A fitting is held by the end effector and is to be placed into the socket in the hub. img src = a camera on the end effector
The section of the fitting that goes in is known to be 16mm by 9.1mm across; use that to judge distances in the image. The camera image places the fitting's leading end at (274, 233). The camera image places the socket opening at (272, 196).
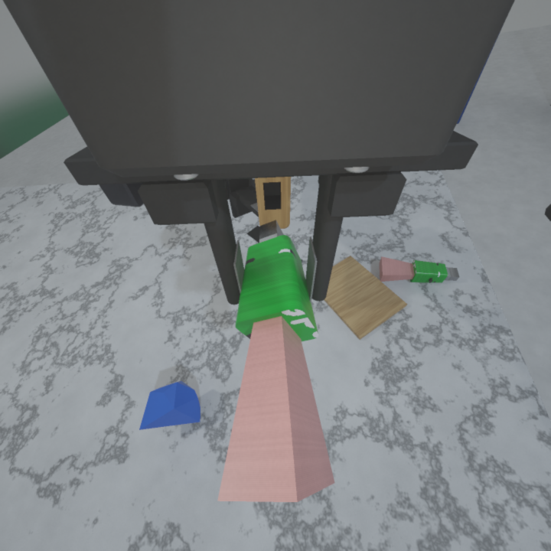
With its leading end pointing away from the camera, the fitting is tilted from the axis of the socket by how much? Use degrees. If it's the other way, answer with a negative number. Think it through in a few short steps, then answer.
If it were straight, the fitting would be seen about 38° from end-on
It's seen about 40° from end-on
Its back end leans 40 - 38 = 2° farther from the camera, so its leading end points closer to the camera
Final answer: -2
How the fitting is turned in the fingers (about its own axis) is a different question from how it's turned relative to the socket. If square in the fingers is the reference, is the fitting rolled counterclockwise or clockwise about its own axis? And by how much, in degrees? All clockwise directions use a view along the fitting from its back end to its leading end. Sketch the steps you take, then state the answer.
Across its leading end, its midline runs from (266, 236) to (281, 230)
Square in the fingers, that would run from (266, 233) to (282, 233)
So it's rolled about 21° counterclockwise
Final answer: 21° counterclockwise
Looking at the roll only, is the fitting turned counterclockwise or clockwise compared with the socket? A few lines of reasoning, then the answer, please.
Across its leading end, its midline runs from (266, 236) to (281, 230)
Matched to the socket, that would run from (266, 233) to (282, 233)
So it's rolled about 21° counterclockwise
Final answer: Counterclockwise
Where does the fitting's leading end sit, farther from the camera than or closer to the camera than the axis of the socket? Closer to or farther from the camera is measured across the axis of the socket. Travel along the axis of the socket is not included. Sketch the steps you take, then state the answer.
Leading end at (274, 233), socket at (272, 196)
Gap along the axis ≈ 22.5 mm
Pushed straight in, it lands at (273, 209)
Its miss has a component of 13.4 px farther from the camera
Scale that way ≈ 1.56 px/mm
Offset = 13.4 / 1.56 = 8.6 mm
Final answer: Farther
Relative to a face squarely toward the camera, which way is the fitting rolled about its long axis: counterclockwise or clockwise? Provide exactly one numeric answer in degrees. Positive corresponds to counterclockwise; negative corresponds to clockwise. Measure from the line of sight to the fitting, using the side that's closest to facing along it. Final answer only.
+21
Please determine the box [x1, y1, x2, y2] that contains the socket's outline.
[262, 181, 281, 209]
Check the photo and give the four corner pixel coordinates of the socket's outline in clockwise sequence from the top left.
(262, 182), (280, 181), (281, 209), (264, 209)
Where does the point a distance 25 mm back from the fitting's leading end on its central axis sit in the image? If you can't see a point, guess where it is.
(275, 269)
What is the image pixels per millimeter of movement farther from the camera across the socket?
1.6
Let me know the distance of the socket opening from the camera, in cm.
13.5 cm
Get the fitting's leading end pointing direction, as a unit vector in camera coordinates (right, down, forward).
[-0.04, -0.78, 0.63]
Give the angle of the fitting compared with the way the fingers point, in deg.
94
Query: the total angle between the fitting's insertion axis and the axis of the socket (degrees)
3
